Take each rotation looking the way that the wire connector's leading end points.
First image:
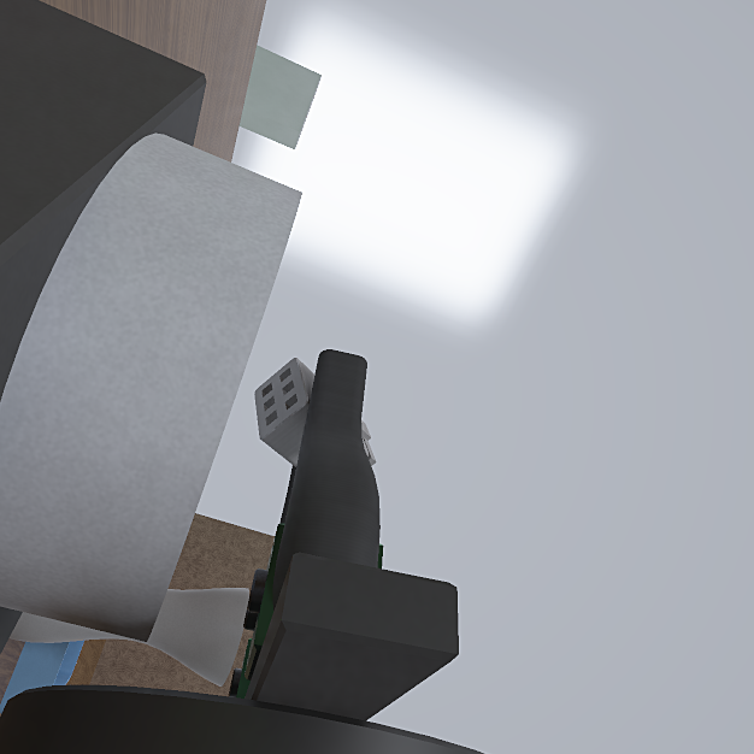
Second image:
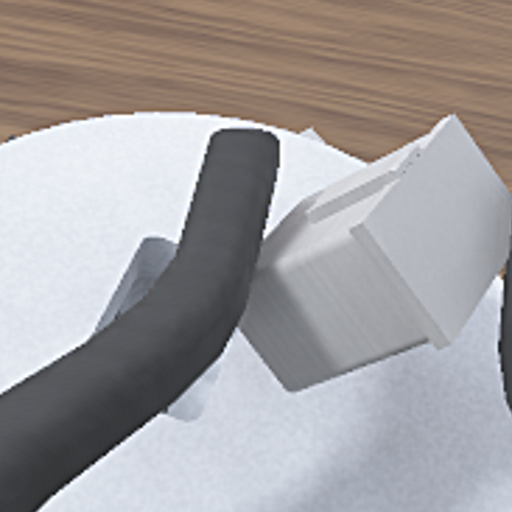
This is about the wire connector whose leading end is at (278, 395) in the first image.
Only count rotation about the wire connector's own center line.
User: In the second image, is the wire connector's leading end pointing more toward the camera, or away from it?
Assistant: away
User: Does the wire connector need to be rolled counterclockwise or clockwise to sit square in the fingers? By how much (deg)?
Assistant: counterclockwise, 26°
